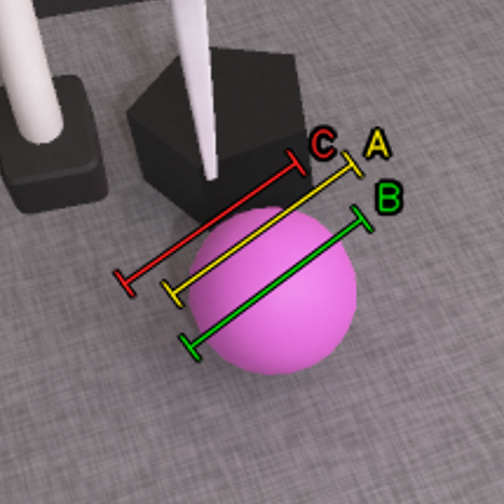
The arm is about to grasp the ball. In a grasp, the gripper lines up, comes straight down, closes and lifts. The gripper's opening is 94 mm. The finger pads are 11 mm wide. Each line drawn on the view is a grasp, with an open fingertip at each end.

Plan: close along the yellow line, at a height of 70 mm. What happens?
The fingers miss it, and close on air.
